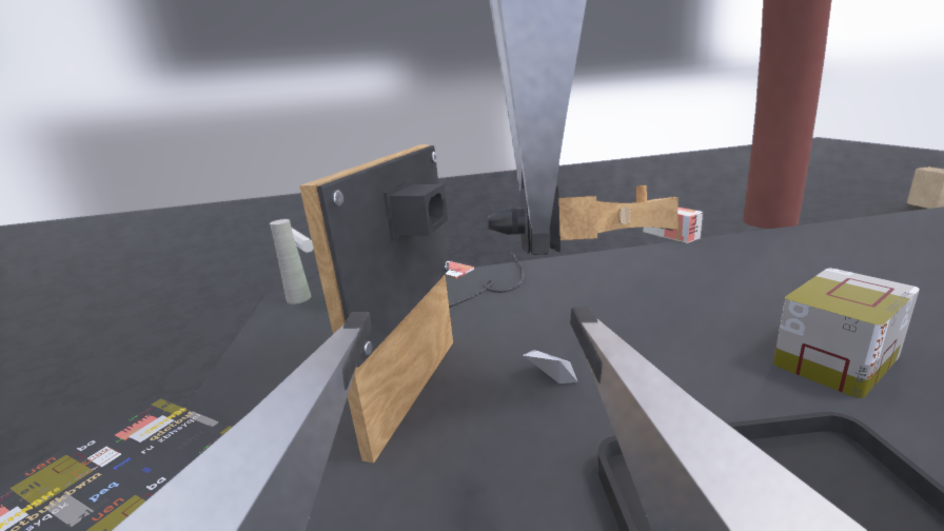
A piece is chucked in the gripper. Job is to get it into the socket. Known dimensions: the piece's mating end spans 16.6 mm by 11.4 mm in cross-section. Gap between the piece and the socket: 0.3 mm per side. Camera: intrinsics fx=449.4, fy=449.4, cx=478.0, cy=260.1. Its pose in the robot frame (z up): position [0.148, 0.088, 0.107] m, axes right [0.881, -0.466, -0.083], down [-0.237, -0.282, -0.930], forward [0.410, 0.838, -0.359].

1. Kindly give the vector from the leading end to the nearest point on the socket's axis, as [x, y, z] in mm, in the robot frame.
[0.0, 0.0, 6.3]
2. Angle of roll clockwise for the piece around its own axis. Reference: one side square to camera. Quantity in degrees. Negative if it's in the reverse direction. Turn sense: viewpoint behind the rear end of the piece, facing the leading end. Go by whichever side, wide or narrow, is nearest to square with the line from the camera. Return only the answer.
-1
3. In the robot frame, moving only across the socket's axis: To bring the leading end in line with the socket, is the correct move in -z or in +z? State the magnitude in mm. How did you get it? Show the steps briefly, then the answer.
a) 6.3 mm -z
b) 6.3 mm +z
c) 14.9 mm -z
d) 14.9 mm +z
Move down in the image ≈ -6.0 mm, along [-0.20, -0.20, -0.96]
Move away from the camera ≈ -1.8 mm, along [0.68, 0.68, -0.28]
z: -6.0 × -0.96 + -1.8 × -0.28 = 6.3 mm
Answer: b
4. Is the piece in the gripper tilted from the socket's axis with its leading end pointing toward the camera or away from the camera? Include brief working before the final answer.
If it were straight, the piece would be seen about 73° from end-on
It's seen about 90° from end-on
Its rear end leans 90 - 73 = 17° away from the camera, so its leading end points toward the camera
Answer: Toward
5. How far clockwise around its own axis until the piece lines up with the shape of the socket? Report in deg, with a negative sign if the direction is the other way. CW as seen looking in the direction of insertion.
-16
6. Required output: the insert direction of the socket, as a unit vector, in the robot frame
[-0.70, 0.71, 0.00]
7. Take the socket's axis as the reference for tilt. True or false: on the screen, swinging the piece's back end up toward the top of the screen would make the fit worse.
True
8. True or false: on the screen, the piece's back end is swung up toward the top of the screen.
True
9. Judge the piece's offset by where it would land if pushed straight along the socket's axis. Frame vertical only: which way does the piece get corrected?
Toward the top
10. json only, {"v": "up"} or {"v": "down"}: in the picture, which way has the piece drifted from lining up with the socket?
{"v": "down"}
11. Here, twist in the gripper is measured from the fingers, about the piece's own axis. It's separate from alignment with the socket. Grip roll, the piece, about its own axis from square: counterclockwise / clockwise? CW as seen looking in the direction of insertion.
Clockwise
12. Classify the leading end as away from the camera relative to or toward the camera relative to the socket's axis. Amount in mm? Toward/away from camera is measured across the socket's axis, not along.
Away, 1.8 mm
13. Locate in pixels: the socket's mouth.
[436, 208]
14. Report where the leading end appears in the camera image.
[488, 222]
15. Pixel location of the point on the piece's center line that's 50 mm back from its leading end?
[602, 216]
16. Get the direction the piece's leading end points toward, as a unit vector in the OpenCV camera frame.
[-1.00, 0.05, 0.02]
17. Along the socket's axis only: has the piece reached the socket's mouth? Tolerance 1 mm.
No
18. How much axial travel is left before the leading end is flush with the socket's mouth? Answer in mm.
23.8 mm
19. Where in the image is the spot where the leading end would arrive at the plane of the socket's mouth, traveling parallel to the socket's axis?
[438, 222]
